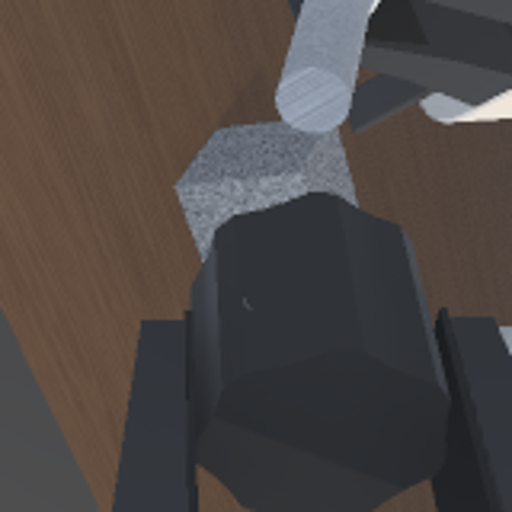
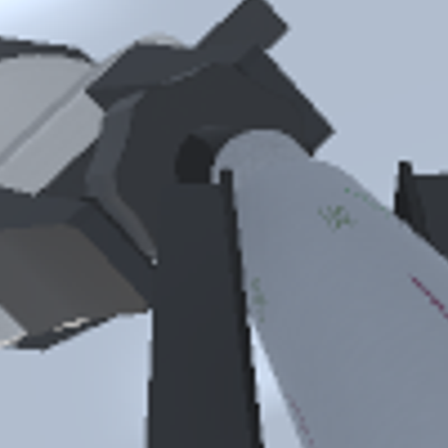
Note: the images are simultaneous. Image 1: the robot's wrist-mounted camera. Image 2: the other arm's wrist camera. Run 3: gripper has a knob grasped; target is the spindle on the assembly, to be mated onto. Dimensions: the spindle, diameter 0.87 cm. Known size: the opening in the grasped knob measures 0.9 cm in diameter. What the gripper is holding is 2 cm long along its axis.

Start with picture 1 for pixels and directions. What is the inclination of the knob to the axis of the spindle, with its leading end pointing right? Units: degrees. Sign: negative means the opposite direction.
-13

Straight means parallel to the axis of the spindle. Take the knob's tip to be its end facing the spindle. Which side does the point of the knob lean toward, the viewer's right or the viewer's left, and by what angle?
The viewer's left, 13°

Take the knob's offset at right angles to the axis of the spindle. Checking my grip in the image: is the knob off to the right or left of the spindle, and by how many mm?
Right, 3.4 mm

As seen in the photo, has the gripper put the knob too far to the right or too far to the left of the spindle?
It has put it too far to the right.
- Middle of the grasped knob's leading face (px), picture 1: (302, 281)
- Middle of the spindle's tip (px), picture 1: (312, 101)
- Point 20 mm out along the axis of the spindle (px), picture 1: (286, 203)
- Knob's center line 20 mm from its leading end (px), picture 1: (323, 438)
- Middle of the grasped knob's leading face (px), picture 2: (216, 167)
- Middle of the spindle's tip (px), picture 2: (261, 179)
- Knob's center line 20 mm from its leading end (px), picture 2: (177, 172)
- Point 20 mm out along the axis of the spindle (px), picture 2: (242, 152)
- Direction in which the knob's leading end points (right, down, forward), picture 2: [0.18, 0.04, -0.98]
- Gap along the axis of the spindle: 30.7 mm
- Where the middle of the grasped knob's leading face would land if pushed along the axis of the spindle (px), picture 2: (240, 212)
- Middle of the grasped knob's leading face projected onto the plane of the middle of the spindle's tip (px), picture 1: (340, 111)

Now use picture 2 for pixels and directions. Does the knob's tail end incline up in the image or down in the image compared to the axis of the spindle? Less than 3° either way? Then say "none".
Down

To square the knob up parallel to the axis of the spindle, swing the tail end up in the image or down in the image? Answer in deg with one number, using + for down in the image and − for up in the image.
-9
